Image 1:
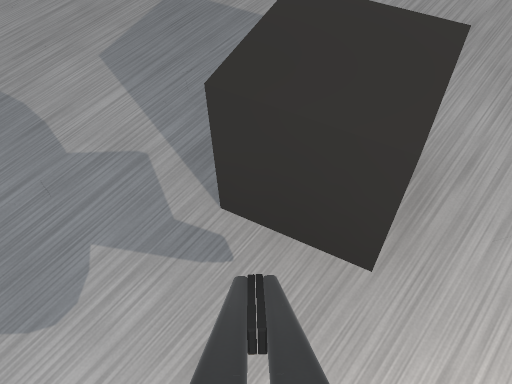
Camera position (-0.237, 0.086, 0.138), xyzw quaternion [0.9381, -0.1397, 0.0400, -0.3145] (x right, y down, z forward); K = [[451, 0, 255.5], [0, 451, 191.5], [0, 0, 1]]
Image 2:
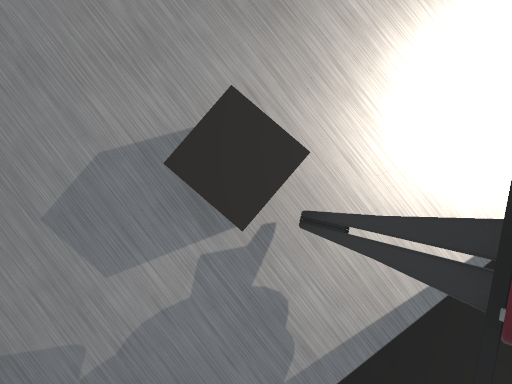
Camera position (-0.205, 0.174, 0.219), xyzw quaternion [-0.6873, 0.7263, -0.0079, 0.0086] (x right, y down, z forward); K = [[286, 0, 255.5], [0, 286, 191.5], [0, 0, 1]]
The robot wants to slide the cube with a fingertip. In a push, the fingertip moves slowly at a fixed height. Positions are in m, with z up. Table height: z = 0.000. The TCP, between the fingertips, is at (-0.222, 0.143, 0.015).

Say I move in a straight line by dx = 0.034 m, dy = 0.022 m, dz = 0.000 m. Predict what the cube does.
It slides, and turns counterclockwise by about 10° (seen from above).

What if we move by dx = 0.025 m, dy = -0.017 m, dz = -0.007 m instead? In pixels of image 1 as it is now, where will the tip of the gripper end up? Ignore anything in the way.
(353, 323)
